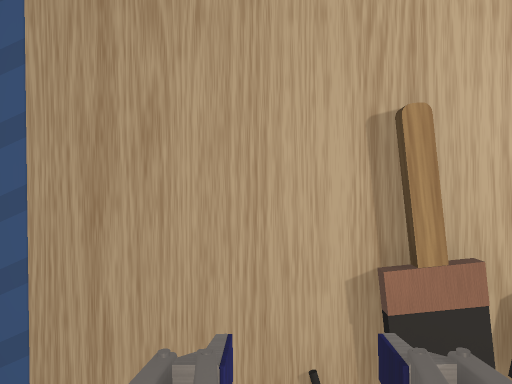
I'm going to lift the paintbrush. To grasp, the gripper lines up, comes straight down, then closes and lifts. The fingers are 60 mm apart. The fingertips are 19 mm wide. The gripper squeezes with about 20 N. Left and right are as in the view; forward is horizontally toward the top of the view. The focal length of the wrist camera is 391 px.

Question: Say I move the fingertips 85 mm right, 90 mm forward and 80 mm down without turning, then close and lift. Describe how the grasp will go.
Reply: It's held firmly, and lifts cleanly.

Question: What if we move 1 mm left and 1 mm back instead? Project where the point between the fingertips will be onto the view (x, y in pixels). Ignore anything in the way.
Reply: (301, 359)
